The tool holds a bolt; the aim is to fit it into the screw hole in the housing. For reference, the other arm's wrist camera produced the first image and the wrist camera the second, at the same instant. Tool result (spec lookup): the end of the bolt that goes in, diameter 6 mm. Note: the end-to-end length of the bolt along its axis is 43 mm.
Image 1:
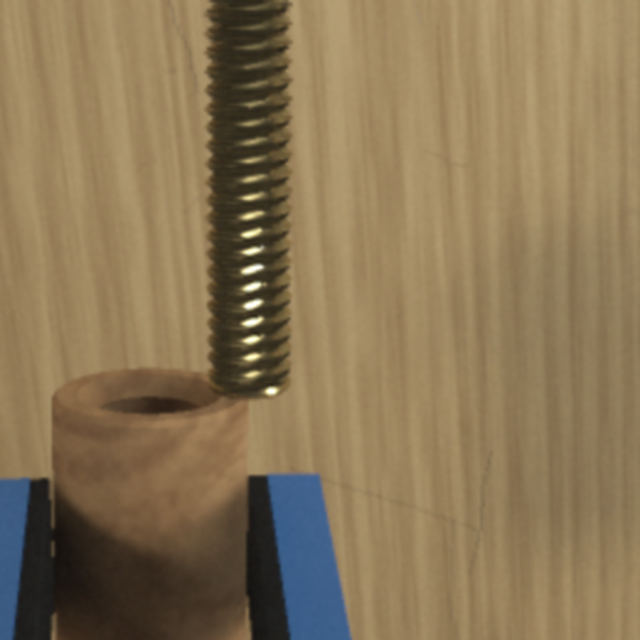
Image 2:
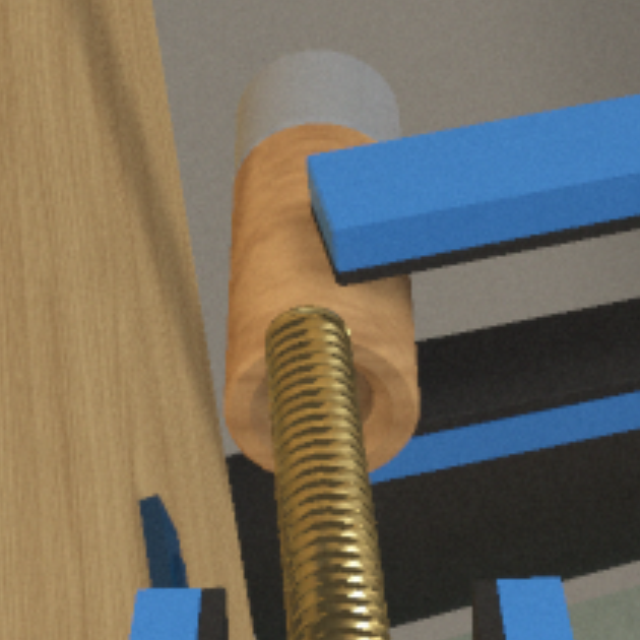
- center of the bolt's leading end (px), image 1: [249, 386]
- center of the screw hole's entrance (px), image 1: [149, 393]
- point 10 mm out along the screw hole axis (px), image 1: [149, 253]
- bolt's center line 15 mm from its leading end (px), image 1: [248, 177]
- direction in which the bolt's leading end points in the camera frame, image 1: [0.02, 0.95, 0.30]
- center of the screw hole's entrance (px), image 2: [321, 412]
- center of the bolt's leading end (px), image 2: [307, 337]
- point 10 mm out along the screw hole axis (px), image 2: [323, 508]
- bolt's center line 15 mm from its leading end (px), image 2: [322, 484]
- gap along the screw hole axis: 0.0003 m
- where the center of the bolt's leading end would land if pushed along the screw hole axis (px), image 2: [307, 334]
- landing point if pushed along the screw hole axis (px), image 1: [249, 391]

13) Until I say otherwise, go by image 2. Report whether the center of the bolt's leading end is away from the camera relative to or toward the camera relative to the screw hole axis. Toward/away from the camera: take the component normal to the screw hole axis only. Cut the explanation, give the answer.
toward

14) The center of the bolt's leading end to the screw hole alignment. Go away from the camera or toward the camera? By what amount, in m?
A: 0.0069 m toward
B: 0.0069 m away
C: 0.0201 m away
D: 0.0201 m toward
B

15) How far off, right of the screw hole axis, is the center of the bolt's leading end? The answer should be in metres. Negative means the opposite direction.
-0.0010

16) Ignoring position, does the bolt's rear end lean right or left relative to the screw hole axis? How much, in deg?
4° right

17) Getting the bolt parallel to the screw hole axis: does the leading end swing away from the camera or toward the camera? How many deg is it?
1° away
